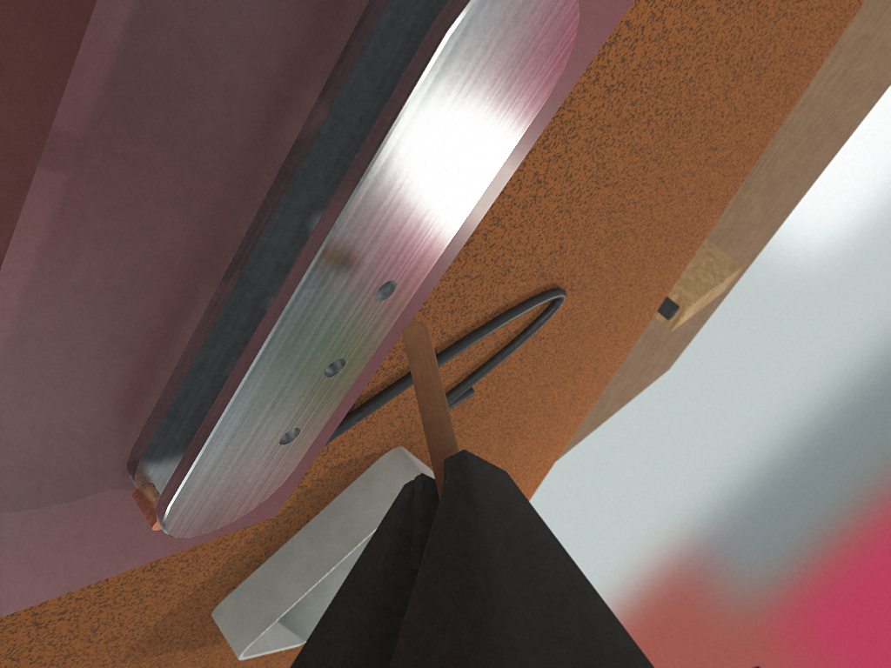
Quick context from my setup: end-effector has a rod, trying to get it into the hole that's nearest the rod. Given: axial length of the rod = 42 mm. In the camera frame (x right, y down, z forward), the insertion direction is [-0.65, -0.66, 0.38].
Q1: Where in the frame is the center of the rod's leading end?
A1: [413, 323]

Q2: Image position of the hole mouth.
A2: [386, 290]

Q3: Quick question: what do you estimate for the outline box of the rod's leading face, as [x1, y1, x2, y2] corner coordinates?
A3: [407, 319, 419, 326]

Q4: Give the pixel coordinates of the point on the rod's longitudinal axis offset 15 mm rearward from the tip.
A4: [429, 389]

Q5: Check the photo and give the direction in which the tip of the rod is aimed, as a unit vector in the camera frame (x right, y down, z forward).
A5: [-0.22, -0.83, 0.52]

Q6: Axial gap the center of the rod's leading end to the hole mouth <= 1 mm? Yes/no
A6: No

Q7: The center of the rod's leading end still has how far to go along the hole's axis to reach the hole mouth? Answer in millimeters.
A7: 9.3 mm

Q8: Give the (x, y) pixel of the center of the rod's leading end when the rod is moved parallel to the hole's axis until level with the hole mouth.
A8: [384, 293]

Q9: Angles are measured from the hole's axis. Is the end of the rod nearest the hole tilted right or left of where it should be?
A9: right

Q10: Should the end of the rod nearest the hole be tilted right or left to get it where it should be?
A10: left

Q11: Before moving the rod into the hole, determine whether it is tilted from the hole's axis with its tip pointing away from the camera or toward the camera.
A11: Away

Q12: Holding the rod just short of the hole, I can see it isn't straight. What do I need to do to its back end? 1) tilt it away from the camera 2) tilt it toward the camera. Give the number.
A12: 1

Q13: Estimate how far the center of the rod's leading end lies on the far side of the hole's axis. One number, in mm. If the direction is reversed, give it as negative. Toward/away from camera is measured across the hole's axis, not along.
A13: +0.3

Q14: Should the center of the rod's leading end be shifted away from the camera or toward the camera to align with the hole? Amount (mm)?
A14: 0.3 mm toward

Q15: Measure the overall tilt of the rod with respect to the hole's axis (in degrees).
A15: 27.5
